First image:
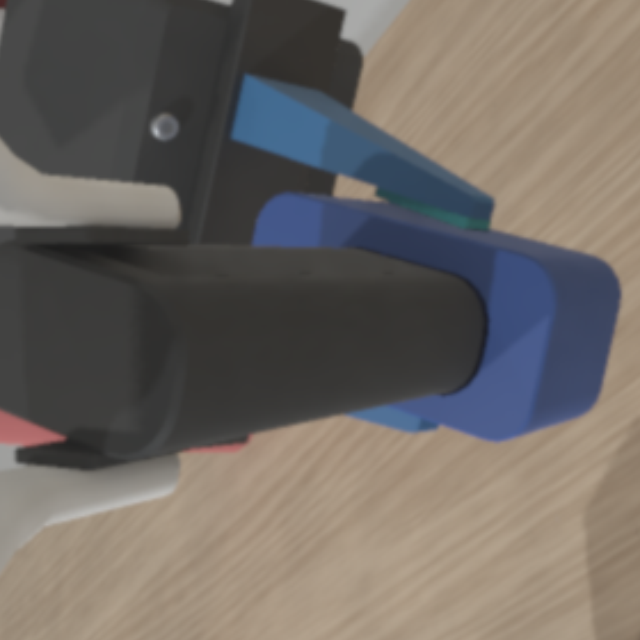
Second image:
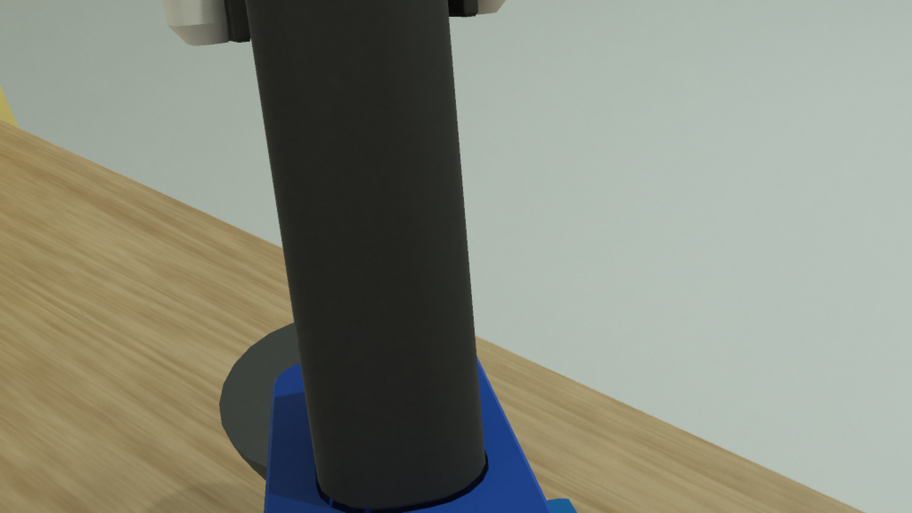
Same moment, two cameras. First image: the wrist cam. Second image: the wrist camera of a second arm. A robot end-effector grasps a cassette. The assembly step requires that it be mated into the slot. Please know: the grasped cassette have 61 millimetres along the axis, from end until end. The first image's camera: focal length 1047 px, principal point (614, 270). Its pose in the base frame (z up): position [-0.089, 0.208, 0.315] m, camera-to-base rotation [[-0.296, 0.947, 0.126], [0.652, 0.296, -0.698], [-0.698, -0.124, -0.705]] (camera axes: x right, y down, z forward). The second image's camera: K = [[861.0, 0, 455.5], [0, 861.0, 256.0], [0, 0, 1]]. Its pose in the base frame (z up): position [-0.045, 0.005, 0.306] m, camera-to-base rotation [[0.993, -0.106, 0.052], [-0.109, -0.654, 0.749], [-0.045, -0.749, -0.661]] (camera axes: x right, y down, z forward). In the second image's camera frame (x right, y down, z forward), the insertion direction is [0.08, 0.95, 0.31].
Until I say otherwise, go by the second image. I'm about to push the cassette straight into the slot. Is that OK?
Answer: Yes. It's lined up and straight, so slide it straight in.

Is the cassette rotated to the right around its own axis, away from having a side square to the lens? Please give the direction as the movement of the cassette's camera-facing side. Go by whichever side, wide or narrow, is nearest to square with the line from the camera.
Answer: yes

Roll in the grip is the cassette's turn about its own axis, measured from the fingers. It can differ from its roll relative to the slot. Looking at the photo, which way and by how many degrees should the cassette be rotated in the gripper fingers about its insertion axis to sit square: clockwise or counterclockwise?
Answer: counterclockwise, 14°

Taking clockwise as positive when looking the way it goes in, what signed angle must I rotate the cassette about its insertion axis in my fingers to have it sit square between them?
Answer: -14°
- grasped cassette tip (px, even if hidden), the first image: (394, 319)
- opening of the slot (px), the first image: (396, 319)
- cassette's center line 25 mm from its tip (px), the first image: (289, 328)
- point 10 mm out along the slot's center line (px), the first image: (358, 322)
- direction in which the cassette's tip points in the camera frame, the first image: [0.38, -0.01, 0.92]
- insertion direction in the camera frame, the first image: [0.38, 0.00, 0.92]
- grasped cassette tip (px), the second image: (394, 432)
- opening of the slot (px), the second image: (394, 433)
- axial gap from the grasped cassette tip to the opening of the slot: 0.2 mm
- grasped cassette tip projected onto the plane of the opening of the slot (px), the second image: (394, 434)
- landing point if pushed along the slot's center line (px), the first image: (395, 319)
